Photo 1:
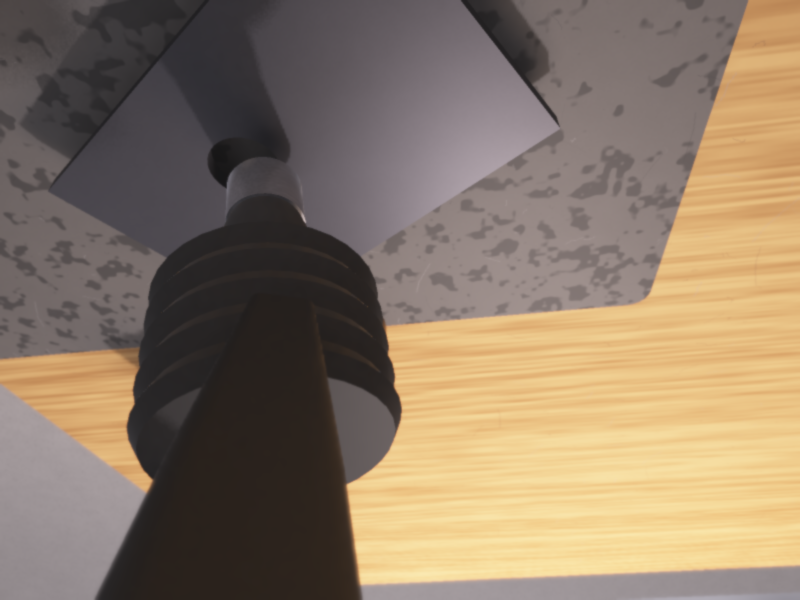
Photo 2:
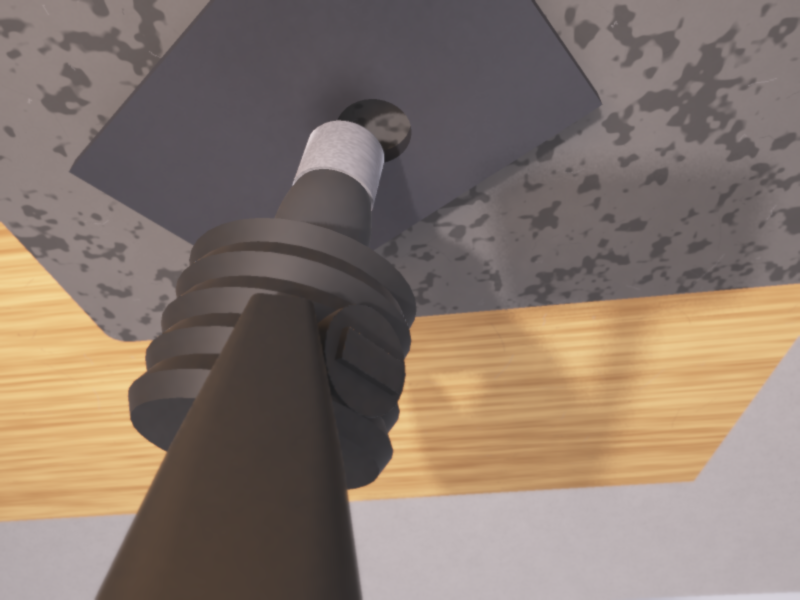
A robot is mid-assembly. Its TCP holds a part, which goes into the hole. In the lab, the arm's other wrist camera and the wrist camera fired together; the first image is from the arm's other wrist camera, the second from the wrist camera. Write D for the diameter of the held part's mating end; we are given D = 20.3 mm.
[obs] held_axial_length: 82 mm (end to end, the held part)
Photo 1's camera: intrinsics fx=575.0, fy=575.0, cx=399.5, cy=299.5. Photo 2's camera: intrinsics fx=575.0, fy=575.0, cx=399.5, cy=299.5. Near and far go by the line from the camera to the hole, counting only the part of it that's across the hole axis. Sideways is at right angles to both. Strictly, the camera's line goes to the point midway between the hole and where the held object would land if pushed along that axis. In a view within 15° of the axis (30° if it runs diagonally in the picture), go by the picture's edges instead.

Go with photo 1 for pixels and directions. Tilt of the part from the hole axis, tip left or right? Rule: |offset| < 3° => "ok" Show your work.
Tip at (264, 187)
30 mm back along its center line: (266, 259)
If it were straight, that would be at (248, 267)
The difference has a component of 15.8 px right
At about 4.22 px/mm, that's 15.8 / 4.22 = 3.7 mm
Its tail end leans asin(3.7 / 30) = 7° that way, so its tip points left
Answer: Left
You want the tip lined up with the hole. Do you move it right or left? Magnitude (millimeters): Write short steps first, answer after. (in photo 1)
Tip at (264, 187), hole at (244, 167)
Gap along the axis ≈ 8.0 mm
Pushed straight in, it lands at (268, 168)
Its miss has a component of 23.7 px right
Scale that way ≈ 3.64 px/mm
Offset = 23.7 / 3.64 = 6.5 mm
Answer: Left, 6.5 mm
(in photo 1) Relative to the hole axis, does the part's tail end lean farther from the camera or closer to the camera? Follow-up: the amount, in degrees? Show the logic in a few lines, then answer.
If it were straight, the part would be seen about 42° from end-on
It's seen about 35° from end-on
Its tail end leans 42 - 35 = 7° closer to the camera, so its tip points farther from the camera
Answer: Closer, 7°
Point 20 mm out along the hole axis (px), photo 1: (232, 216)
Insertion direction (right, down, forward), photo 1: [-0.01, -0.78, 0.62]
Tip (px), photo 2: (346, 150)
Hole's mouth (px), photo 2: (373, 133)
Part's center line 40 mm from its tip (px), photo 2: (310, 272)
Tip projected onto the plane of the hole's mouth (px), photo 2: (348, 132)
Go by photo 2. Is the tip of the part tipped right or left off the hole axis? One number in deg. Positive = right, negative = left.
+9
